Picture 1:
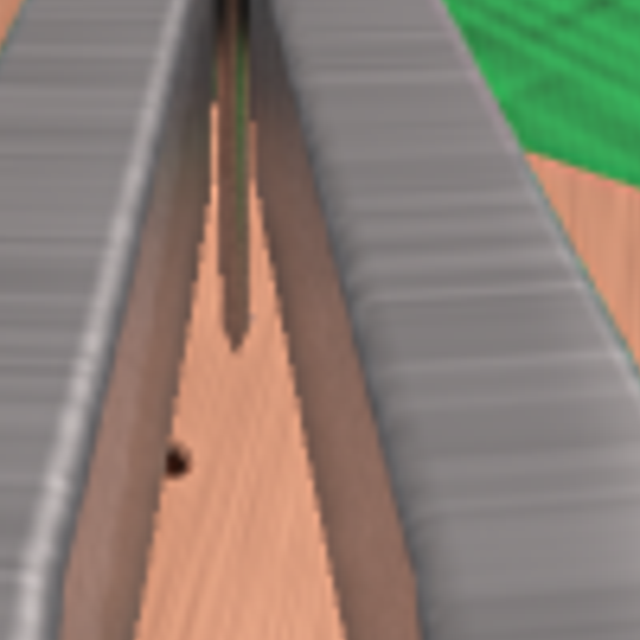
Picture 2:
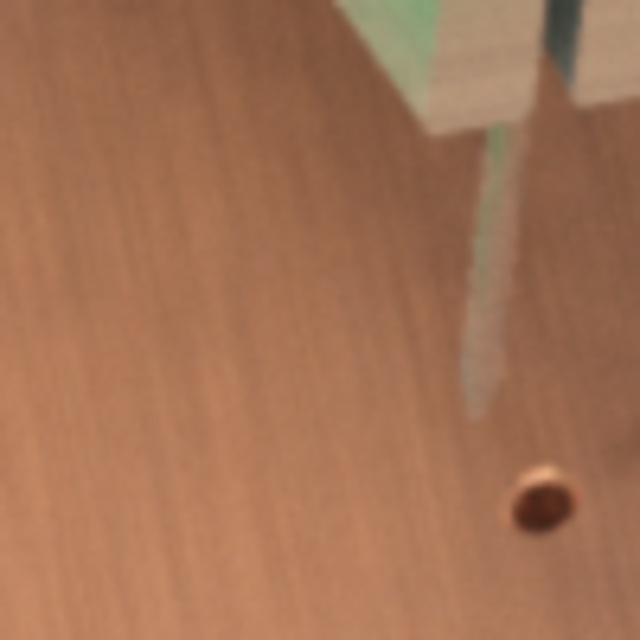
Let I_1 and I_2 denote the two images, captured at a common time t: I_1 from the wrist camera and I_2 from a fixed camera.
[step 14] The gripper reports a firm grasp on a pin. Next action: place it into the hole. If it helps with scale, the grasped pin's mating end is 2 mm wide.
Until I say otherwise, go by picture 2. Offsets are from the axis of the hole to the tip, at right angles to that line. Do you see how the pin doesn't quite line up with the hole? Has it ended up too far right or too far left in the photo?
It's ended up too far left.

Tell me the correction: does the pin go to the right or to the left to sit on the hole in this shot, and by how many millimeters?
To the right, 1.5 millimeters

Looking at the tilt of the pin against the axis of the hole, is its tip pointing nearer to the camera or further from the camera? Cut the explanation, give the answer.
Nearer

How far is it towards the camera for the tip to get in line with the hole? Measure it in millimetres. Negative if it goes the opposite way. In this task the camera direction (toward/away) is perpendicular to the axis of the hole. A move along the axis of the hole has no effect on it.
-1.6

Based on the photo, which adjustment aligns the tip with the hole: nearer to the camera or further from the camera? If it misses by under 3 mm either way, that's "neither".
neither

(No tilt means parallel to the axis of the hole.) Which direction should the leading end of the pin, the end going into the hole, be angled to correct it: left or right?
right

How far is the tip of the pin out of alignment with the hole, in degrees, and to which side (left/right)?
20 degrees, left
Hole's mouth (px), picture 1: (164, 456)
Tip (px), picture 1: (236, 354)
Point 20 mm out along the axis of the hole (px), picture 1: (269, 258)
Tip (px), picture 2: (475, 423)
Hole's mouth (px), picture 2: (540, 502)
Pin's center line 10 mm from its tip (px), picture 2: (491, 279)
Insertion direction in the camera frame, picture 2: [0.21, 0.63, 0.75]
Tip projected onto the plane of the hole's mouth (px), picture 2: (522, 536)
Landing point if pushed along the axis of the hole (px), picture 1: (186, 446)

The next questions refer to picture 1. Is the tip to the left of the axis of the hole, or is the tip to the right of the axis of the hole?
Right

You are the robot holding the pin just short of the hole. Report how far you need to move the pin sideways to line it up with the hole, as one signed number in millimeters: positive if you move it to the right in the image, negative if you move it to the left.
-1.0 mm
